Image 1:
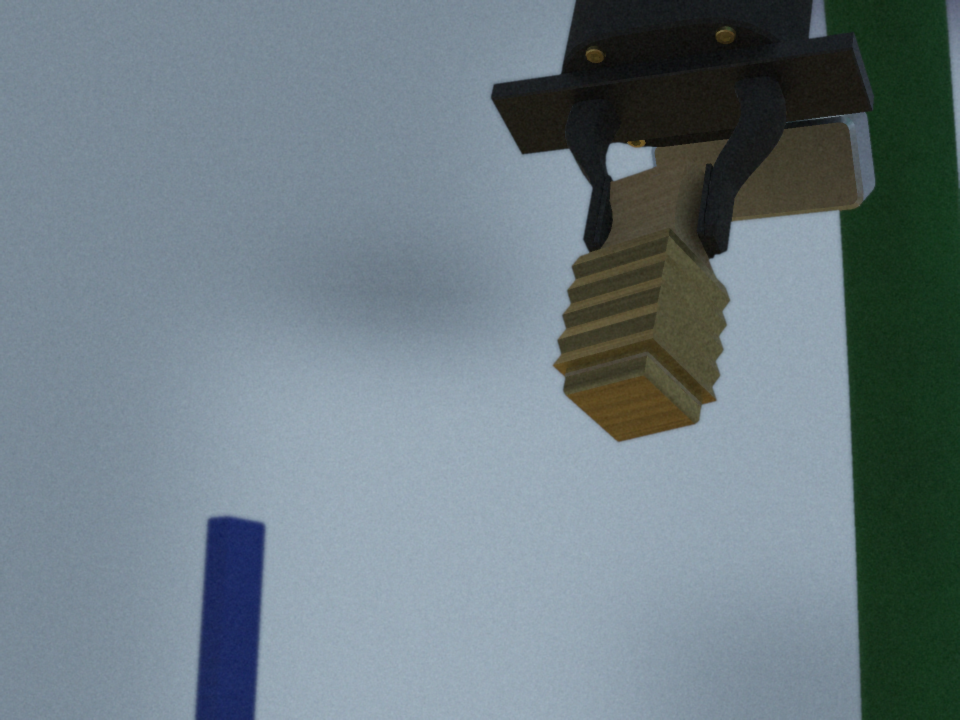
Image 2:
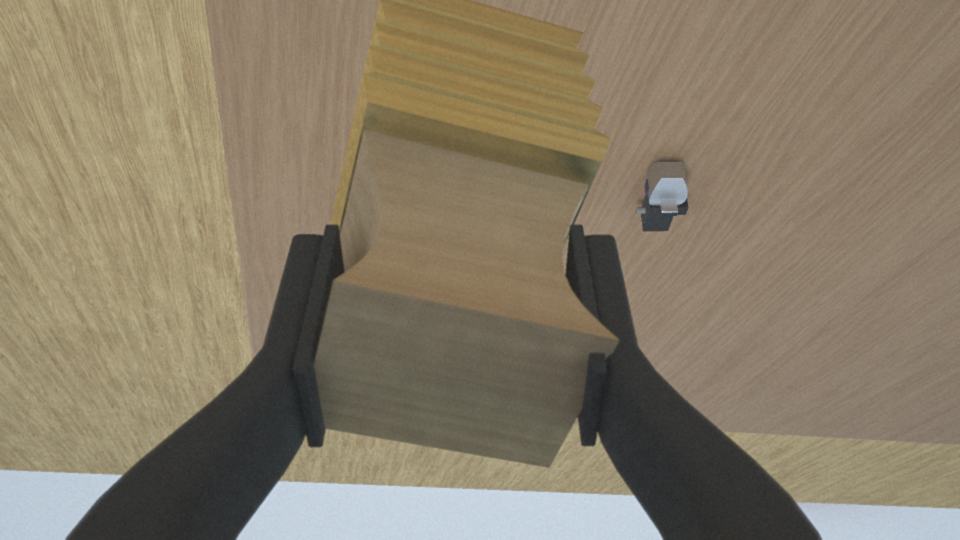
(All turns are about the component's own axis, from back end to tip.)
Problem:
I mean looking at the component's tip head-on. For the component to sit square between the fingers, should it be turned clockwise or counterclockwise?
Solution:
clockwise

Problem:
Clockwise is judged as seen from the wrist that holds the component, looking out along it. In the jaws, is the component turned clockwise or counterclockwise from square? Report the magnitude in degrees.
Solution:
clockwise, 16 deg

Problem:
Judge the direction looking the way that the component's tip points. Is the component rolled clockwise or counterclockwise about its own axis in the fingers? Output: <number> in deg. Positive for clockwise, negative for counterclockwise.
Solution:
16

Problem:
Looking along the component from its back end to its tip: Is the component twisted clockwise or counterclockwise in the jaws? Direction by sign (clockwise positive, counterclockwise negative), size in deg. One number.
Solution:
16

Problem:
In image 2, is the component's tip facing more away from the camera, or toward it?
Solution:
away

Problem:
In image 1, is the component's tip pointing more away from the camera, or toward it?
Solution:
toward
